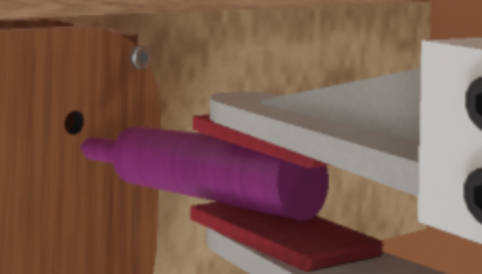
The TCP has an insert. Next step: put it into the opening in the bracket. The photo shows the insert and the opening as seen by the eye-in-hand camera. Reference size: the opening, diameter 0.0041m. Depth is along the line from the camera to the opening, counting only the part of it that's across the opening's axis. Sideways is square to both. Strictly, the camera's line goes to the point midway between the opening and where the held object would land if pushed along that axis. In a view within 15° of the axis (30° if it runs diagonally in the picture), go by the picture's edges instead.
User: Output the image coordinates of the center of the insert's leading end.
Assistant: (84, 146)
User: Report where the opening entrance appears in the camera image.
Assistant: (74, 122)
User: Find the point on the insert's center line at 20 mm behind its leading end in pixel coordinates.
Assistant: (164, 159)
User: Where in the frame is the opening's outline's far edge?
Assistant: (83, 125)
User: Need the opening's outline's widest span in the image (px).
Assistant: 25
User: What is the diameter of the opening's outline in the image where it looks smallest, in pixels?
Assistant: 19
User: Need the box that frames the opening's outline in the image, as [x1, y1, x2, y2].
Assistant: [64, 110, 84, 135]
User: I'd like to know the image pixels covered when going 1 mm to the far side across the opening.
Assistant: 4.7
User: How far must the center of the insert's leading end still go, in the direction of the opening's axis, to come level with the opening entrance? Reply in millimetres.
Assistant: 2.6 mm
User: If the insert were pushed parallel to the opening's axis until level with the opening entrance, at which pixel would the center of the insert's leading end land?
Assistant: (75, 143)
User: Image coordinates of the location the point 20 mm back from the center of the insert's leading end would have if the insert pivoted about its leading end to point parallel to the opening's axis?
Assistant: (166, 176)
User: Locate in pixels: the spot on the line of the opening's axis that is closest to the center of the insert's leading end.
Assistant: (83, 125)
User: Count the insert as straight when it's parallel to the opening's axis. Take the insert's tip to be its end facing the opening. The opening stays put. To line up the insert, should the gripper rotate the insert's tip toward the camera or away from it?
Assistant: Rotate the tip 3° toward the camera.
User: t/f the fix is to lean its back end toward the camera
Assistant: false
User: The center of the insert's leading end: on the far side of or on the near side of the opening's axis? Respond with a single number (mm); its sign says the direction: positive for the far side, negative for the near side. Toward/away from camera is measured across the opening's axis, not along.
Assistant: 1.6
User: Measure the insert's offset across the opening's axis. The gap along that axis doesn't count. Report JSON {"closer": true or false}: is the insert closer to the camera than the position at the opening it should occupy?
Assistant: {"closer": false}
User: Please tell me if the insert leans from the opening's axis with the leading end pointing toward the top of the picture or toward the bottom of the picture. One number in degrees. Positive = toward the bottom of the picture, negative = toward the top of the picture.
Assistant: 7
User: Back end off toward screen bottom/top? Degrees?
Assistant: Toward screen top, 7°
